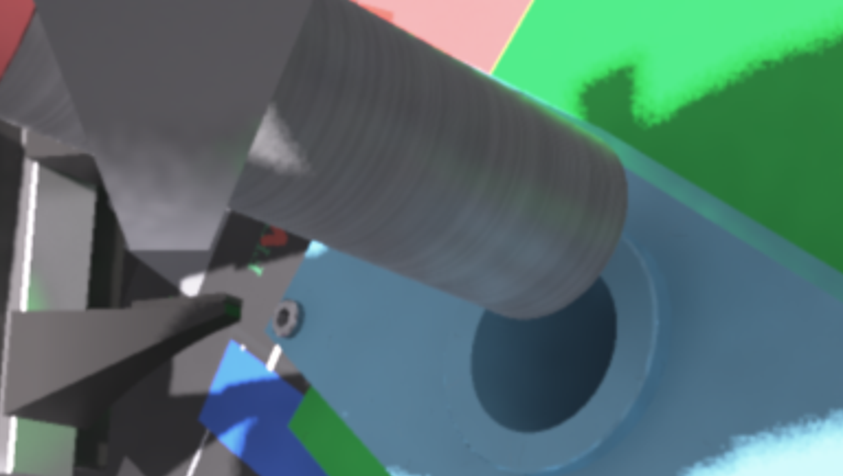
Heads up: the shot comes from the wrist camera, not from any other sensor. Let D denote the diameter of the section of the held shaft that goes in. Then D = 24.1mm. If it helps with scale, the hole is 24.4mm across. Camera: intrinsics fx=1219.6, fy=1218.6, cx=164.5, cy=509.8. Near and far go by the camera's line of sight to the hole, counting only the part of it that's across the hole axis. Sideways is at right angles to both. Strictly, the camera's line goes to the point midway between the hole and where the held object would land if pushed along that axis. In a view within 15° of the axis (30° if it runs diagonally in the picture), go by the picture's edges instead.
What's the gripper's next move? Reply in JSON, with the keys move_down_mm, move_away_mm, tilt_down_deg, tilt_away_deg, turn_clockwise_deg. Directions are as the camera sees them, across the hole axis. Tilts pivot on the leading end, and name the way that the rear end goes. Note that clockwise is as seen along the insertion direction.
{"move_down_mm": 14.4, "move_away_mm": 3.3, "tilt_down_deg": 2, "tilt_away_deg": 0, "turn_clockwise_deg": 0}
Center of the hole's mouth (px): (539, 345)
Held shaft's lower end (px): (543, 225)
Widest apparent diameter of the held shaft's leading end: 202 px
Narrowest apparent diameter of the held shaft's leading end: 141 px
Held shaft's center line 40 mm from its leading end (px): (309, 116)
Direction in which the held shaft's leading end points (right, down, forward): [0.80, 0.16, 0.57]
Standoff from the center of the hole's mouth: 12 mm
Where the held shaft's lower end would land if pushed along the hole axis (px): (601, 249)
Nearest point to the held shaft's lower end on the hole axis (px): (480, 326)
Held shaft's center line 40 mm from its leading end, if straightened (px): (303, 129)
